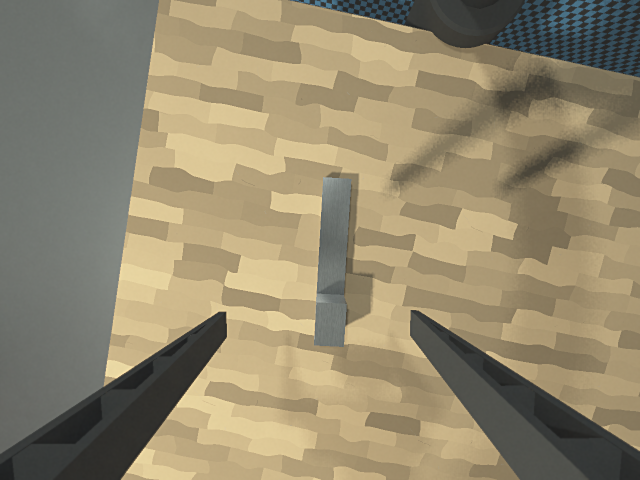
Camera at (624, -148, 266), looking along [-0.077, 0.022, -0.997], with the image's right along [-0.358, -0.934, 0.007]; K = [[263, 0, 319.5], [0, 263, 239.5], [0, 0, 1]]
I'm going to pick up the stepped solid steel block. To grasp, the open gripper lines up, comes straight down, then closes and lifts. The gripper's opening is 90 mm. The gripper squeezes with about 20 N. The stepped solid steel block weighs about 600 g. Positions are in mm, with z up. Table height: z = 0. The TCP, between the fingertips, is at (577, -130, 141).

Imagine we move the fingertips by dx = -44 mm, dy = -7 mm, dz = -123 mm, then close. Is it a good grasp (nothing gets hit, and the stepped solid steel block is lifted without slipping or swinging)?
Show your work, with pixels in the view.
Open fingertips: (295, 312) and (387, 311)
Their height above the table: 18 mm
Way in: clear.
The fingers overlap it by 21 mm from their tips.
Width at the pads: 27 mm
Once gripped, the pads press on it head-on.
Weight: about 600 g
Center of mass: (331, 279), 32 mm horizontally from the middle of where it's gripped
The pads can hold that.
Answer: Yes.
